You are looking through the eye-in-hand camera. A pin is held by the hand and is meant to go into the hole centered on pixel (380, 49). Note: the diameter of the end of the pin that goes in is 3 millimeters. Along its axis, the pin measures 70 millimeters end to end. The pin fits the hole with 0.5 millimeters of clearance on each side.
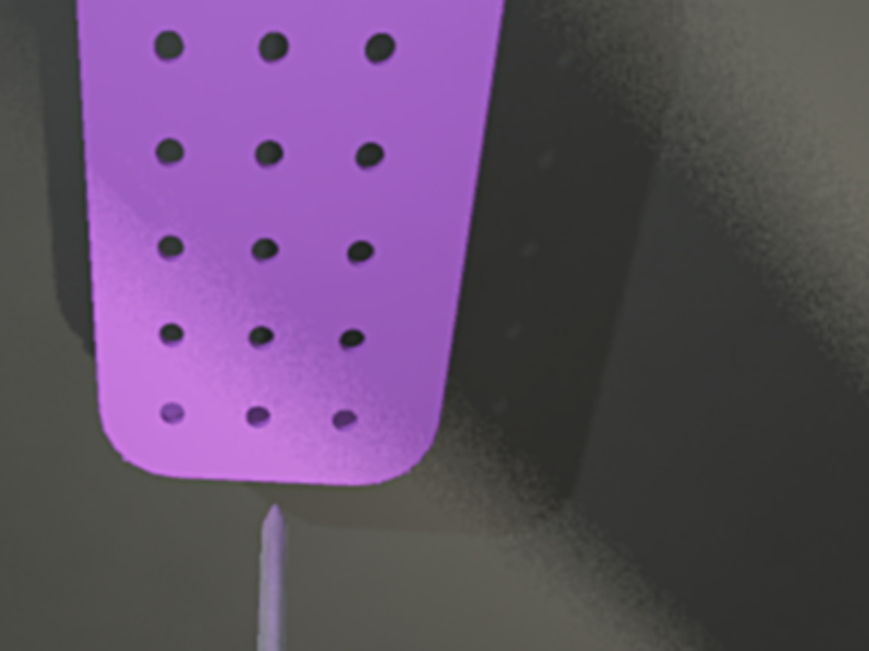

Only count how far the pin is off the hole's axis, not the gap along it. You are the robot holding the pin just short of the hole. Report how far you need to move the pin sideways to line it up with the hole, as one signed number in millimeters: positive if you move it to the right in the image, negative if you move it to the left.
+14 mm

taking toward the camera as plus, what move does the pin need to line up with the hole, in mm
+42 mm

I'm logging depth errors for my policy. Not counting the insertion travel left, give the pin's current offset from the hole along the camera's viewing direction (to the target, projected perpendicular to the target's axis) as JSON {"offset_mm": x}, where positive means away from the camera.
{"offset_mm": 42}

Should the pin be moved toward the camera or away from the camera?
toward the camera
